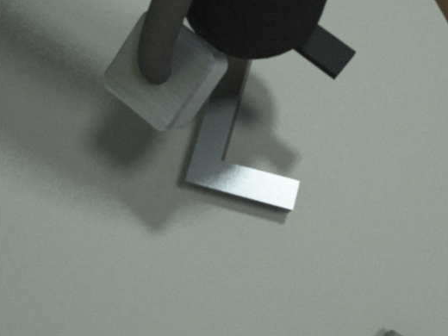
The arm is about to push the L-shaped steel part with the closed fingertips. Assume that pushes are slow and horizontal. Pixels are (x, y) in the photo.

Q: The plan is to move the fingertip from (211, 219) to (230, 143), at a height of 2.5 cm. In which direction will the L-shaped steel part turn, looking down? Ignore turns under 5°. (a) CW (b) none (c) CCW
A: b
